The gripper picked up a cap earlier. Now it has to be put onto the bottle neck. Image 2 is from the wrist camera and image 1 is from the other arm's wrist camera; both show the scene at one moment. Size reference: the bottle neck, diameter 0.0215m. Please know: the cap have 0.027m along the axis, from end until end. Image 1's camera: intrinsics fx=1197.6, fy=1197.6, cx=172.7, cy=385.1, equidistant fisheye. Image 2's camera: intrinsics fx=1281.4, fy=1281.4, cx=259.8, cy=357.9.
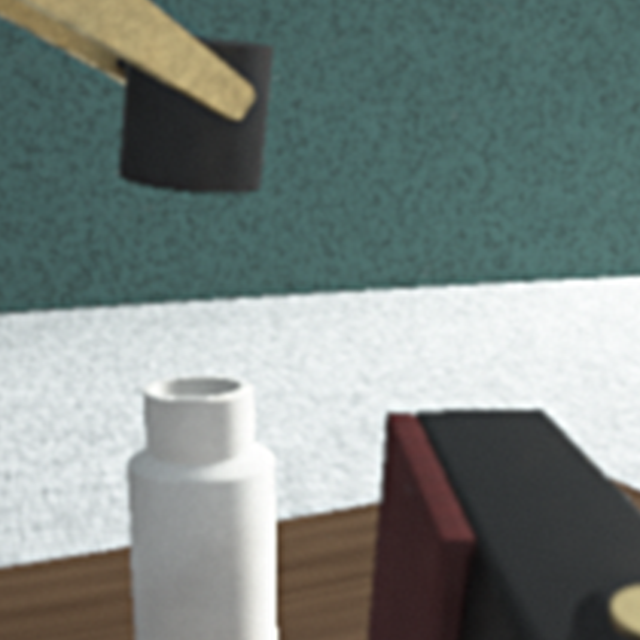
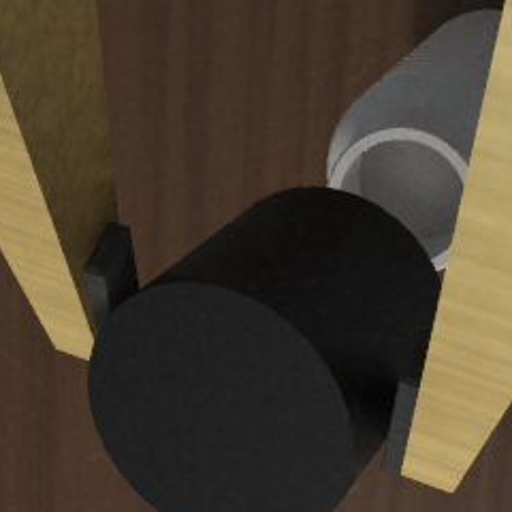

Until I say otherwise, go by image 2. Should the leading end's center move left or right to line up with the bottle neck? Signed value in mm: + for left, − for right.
0.2

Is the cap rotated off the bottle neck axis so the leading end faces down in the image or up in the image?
Up

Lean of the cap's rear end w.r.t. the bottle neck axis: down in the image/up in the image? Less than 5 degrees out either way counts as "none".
none
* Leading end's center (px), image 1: [189, 180]
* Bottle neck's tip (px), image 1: [197, 386]
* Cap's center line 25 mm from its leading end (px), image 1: [200, 50]
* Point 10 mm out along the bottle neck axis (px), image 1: [195, 336]
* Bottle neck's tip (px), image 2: [402, 203]
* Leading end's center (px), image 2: [328, 305]
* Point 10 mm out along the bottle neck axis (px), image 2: [386, 224]
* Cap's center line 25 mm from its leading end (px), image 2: [224, 410]
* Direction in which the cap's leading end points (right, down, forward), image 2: [0.43, -0.42, 0.80]
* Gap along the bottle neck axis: 40.2 mm
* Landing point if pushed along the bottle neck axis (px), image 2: [403, 203]
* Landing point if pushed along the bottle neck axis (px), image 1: [196, 386]
